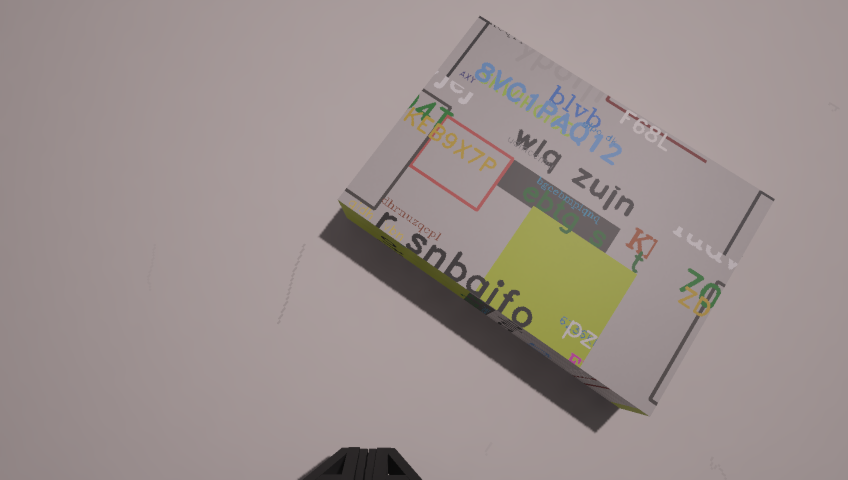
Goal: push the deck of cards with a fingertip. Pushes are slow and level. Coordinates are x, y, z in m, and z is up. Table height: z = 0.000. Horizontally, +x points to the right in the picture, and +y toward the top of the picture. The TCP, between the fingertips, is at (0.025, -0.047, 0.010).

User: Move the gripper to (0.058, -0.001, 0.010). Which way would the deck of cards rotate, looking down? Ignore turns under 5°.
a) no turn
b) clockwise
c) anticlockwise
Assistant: a
